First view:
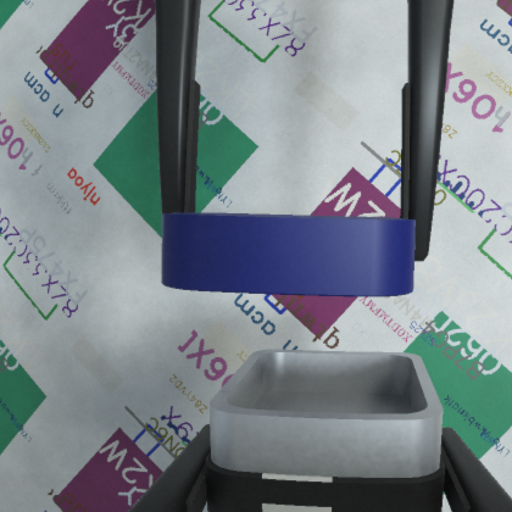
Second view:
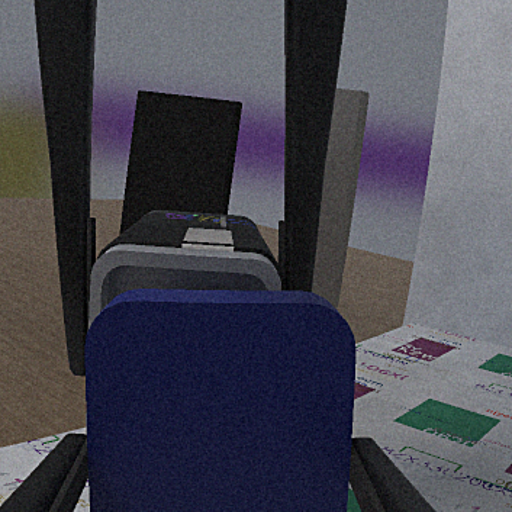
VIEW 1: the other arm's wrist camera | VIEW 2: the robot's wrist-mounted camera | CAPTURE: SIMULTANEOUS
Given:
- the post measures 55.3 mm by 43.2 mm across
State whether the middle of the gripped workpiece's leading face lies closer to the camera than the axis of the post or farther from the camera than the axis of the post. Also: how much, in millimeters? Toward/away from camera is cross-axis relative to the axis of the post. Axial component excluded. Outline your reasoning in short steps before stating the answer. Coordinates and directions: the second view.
The second view: leading end at (219, 435), post at (180, 372)
The first view: leading end at (293, 276), post at (331, 378)
Let g be the gap along the axis, d the offset away from the second view's camera, and s the offset to the right in the second view
s ≈ 9.3 mm
In the second view it looks 11.4 mm out along the axis: 0.31 g + 0.95 d - 0.09 s = 11.4
In the first view it looks 22.8 mm out along the axis: 0.97 g + 0.26 d + 0.02 s = 22.8
Solving: g = 21.8 mm, d = 5.8 mm
Answer: 5.8 mm farther
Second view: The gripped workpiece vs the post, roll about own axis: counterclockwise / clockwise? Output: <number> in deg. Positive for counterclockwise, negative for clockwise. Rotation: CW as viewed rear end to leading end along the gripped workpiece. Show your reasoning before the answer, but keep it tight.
Across its leading end, its midline runs from (99, 430) to (339, 433)
Matched to the post, that would run from (99, 425) to (338, 439)
So it's rolled about 3° counterclockwise
Answer: +3
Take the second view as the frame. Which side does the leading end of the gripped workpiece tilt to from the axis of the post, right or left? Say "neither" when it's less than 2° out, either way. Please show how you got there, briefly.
Leading end at (219, 435)
10 mm back along its center line: (219, 453)
If it were straight, that would be at (219, 454)
The difference has a component of 0.5 px left
At about 5.35 px/mm, that's 0.5 / 5.35 = 0.1 mm
Its rear end leans asin(0.1 / 10) = 1° that way, so its leading end points right
Answer: neither
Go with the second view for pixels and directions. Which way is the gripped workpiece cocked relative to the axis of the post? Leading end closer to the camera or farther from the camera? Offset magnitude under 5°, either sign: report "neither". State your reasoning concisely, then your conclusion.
If it were straight, the gripped workpiece would be seen about 23° from end-on
It's seen about 21° from end-on
Its rear end leans 23 - 21 = 2° closer to the camera, so its leading end points farther from the camera
Answer: neither
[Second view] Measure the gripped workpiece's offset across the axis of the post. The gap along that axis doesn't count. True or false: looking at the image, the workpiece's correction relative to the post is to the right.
False
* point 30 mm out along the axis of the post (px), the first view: (333, 241)
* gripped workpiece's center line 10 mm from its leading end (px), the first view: (294, 231)
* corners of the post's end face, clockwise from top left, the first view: (256, 348), (418, 352), (447, 419), (201, 411)
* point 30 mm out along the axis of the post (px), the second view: (172, 419)
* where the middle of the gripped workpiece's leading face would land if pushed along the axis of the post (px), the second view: (219, 399)
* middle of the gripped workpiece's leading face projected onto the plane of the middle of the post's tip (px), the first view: (292, 369)
